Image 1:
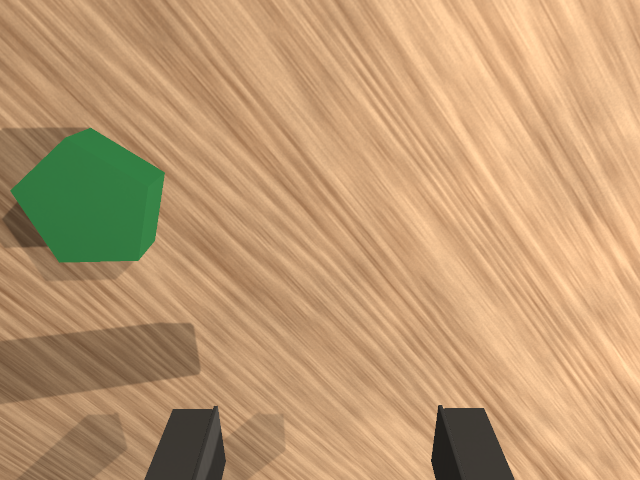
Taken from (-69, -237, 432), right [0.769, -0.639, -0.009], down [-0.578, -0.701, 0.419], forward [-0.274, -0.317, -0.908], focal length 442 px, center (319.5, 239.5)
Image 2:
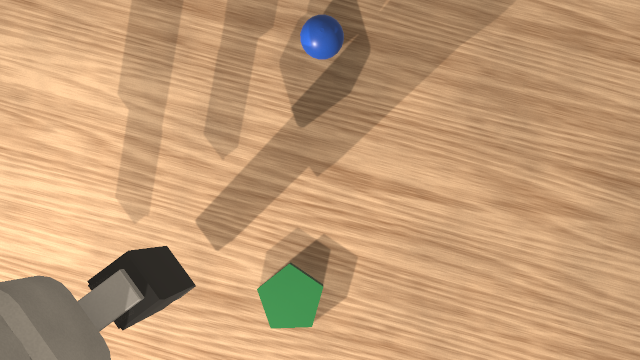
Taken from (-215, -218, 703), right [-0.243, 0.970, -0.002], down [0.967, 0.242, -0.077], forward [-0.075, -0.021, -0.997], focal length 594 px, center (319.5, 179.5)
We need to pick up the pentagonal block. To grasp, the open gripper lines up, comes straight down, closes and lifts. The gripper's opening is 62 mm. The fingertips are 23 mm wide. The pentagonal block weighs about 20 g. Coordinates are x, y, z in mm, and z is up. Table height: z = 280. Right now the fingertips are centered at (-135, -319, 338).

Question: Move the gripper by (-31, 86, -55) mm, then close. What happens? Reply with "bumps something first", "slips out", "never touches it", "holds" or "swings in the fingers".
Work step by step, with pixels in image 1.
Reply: Open fingertips: (25, 215) and (195, 213)
Their height above the table: 3 mm
Way in: clear.
The fingers overlap it by 14 mm from their tips.
Width at the pads: 42 mm
Once gripped, the pads press on it about 20° from head-on.
Weight: about 20 g
Center of mass: (96, 201), 6 mm horizontally from the middle of where it's gripped
The pads can hold that.
Answer: holds
